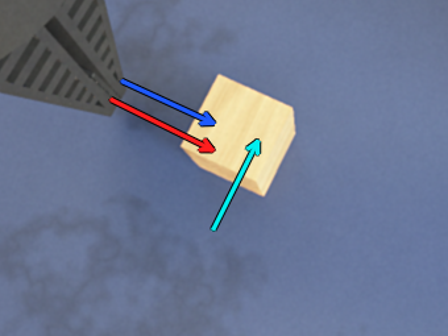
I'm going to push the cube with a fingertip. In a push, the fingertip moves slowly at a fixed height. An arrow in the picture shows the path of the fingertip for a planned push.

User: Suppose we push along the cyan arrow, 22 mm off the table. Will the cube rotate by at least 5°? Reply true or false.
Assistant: true
